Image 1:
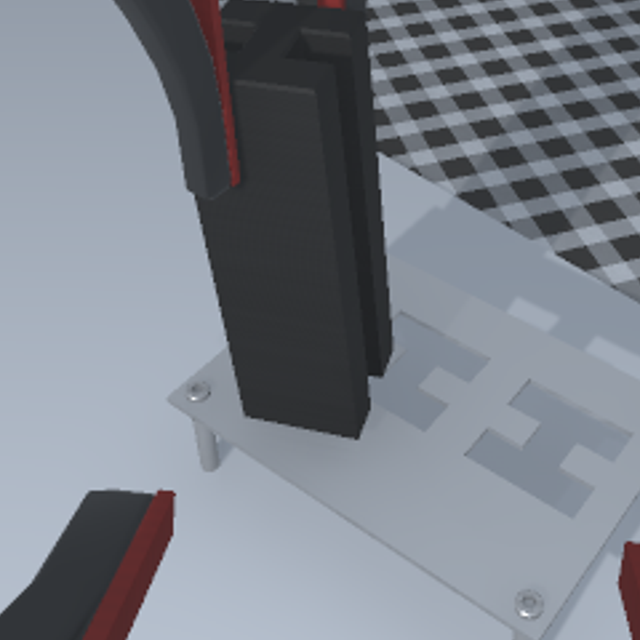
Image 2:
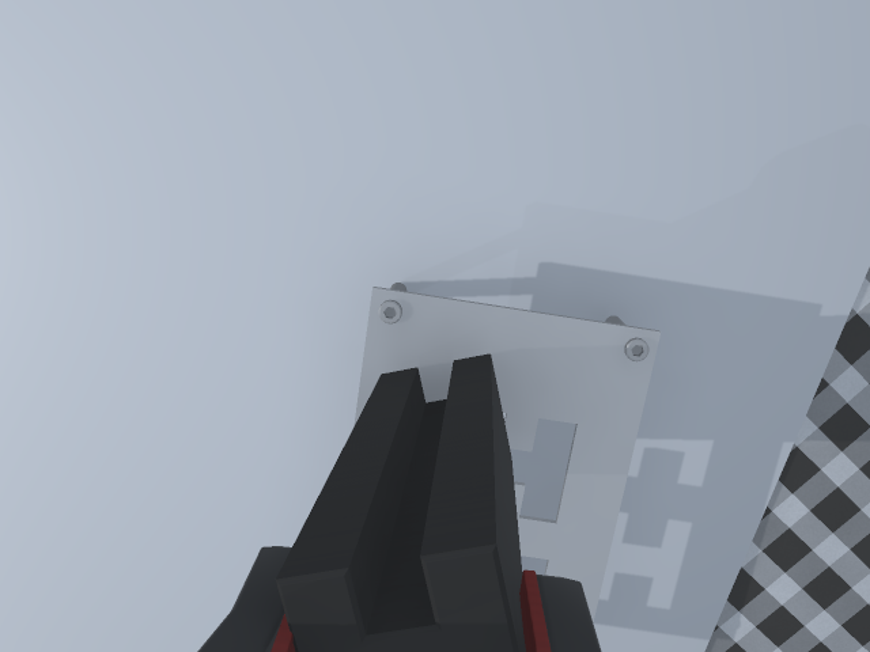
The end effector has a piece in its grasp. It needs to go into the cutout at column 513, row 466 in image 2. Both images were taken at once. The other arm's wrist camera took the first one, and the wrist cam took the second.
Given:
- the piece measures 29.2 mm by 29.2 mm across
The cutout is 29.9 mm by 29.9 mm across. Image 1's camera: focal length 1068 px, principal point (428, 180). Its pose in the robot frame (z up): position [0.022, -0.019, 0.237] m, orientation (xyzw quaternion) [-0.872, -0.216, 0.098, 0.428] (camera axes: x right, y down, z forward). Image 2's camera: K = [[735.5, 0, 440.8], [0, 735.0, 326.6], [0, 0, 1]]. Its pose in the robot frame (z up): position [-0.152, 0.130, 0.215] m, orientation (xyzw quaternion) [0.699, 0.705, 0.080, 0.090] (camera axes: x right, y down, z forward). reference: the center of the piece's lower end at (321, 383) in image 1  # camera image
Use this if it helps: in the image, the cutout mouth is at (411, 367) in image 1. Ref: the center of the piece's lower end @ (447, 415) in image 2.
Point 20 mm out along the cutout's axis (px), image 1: (412, 312)
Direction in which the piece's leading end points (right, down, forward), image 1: [0.03, 0.77, 0.63]
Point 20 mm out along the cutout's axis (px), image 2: (519, 500)
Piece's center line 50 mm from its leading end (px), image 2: (434, 497)
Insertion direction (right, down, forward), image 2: [0.01, -0.24, 0.97]
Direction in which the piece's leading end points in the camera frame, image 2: [0.06, -0.21, 0.98]
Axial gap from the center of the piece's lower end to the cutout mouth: 3.4 mm
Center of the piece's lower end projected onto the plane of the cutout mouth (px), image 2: (447, 411)
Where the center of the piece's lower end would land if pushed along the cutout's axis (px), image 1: (322, 392)
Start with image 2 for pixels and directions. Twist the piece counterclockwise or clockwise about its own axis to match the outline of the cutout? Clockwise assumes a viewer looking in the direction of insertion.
Clockwise
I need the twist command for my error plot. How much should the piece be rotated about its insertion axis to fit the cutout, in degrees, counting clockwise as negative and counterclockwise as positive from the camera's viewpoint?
-21°
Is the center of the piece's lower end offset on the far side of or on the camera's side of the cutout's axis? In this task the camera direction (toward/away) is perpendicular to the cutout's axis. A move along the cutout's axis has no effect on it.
Camera's side
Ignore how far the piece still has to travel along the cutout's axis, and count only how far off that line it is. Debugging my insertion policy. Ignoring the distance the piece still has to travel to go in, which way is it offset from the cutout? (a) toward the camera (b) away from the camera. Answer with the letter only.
a
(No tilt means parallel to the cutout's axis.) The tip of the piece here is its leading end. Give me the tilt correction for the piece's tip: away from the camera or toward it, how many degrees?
Toward the camera, 2°
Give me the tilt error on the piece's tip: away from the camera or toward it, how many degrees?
Away from the camera, 2°
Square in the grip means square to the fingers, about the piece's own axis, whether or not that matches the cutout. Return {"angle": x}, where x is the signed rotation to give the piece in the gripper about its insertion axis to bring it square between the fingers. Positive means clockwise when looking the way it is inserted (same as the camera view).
{"angle": 18}
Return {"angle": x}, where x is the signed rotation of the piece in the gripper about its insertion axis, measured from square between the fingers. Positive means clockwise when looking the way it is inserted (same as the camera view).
{"angle": -18}
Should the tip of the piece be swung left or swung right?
It should be swung left.
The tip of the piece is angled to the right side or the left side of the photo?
It is angled to the right side.
